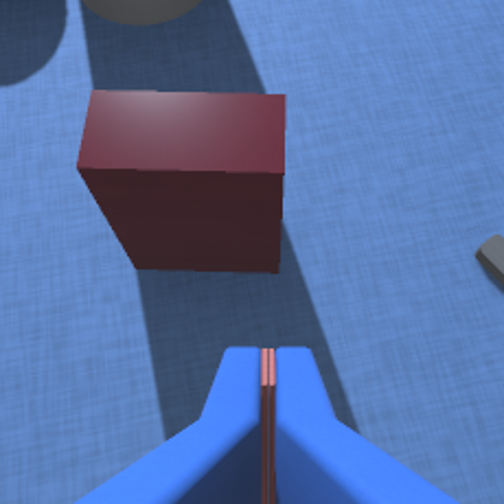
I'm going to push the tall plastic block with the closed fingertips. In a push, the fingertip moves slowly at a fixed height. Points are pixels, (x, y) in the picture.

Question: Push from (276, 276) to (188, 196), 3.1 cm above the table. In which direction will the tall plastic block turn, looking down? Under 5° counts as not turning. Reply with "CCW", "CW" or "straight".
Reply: CCW
